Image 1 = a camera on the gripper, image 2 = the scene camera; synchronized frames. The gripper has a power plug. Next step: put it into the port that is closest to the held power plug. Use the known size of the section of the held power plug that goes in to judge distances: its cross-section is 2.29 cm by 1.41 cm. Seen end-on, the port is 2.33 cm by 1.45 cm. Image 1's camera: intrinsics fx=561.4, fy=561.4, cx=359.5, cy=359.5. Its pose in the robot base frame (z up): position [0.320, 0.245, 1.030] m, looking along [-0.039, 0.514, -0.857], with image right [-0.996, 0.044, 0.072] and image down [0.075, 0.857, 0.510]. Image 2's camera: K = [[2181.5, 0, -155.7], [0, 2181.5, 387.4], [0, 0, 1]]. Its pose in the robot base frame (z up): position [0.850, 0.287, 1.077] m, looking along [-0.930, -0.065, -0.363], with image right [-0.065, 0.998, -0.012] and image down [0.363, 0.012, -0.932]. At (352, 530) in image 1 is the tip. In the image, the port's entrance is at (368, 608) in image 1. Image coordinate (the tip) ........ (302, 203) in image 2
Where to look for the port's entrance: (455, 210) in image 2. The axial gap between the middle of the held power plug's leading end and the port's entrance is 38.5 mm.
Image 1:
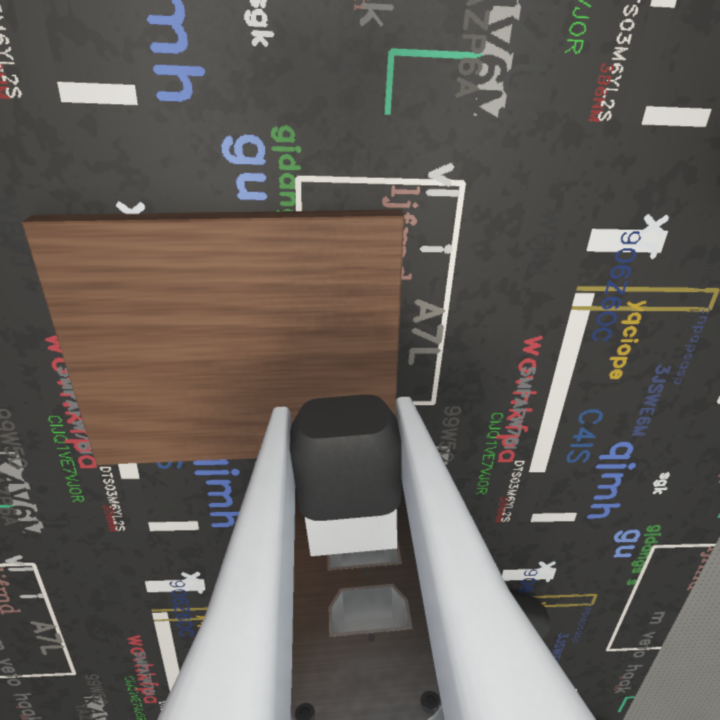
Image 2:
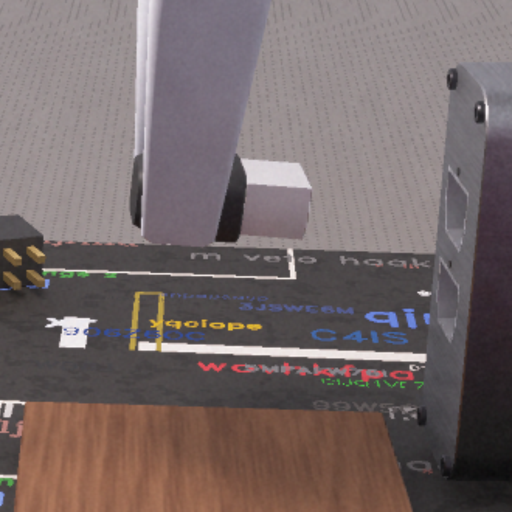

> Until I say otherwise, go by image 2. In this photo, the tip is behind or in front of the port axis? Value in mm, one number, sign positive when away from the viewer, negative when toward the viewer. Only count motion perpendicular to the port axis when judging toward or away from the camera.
-4.0
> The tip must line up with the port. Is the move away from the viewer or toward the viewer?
Away
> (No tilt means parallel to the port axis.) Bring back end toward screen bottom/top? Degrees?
Toward screen bottom, 4°
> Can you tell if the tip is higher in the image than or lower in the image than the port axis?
Higher
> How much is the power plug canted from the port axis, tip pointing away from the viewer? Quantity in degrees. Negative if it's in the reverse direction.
1
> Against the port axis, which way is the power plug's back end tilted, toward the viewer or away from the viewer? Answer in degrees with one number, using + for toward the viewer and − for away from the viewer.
1
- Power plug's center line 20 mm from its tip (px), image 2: (222, 196)
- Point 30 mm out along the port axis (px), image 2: (334, 209)
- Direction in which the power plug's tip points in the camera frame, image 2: [1.00, 0.08, -0.03]
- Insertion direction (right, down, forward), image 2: [1.00, 0.01, -0.07]
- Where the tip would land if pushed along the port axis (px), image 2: (459, 204)
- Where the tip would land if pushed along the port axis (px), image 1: (358, 617)
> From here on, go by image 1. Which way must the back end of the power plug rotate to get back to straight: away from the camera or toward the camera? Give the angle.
Away from the camera, 4°
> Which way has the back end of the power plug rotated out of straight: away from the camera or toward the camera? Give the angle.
Toward the camera, 4°
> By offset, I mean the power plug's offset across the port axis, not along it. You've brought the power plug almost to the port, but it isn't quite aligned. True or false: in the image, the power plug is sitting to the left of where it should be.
True
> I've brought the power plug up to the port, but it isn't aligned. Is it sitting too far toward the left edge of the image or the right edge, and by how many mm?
The left edge, 3.4 mm
